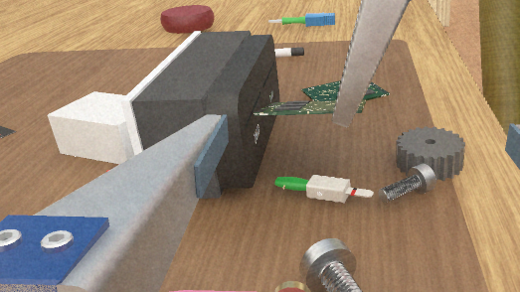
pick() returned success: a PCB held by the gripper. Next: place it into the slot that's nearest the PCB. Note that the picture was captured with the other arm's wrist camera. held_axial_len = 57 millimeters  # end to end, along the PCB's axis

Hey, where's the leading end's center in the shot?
(264, 108)
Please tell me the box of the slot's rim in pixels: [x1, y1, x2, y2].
[245, 91, 260, 128]
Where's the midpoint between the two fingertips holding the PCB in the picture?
(340, 117)
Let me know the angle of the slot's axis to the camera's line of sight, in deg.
78
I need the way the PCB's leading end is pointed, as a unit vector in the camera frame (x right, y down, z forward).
[-0.99, 0.02, 0.11]
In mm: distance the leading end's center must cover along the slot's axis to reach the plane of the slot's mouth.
5.8 mm
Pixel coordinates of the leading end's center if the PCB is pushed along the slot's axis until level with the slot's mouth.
(254, 108)
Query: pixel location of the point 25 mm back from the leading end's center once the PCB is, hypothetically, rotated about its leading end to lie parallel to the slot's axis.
(307, 107)
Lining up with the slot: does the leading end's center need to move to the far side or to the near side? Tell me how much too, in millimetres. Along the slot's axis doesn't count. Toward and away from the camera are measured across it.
Hard to tell from this view: somewhere between 6.0 mm to the near side and 5.0 mm to the far side. I'd look again from closer, or from another side.
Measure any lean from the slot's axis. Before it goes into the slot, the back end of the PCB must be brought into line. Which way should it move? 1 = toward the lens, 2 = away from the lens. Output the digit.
2
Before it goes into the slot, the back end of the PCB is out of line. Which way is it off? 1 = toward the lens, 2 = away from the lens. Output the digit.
1
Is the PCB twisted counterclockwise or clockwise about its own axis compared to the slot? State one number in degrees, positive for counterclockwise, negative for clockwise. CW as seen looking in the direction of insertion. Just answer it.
-17
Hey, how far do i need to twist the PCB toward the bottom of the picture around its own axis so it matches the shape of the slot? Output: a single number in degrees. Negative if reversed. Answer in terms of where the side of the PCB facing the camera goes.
+17
